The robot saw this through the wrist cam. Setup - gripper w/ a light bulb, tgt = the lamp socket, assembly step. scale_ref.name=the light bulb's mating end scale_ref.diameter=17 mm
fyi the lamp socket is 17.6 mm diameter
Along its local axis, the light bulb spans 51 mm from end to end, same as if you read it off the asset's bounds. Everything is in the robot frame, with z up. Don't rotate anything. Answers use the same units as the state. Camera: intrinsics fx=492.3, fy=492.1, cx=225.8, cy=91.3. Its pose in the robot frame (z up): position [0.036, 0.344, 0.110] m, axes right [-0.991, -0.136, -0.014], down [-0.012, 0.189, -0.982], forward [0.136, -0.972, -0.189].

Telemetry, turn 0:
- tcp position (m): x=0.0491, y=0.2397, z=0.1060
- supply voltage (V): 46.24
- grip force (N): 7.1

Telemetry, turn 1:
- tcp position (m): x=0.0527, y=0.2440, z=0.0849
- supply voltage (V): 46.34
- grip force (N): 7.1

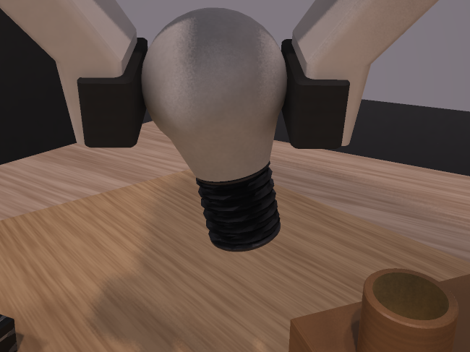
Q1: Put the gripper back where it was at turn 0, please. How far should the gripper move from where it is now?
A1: x=-0.0036, y=-0.0043, z=0.0211
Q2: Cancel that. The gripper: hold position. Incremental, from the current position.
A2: x=0.0000, y=0.0000, z=0.0000
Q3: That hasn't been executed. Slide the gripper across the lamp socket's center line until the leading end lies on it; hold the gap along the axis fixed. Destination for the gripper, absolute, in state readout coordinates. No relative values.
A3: x=0.0128, y=0.2349, z=0.0840
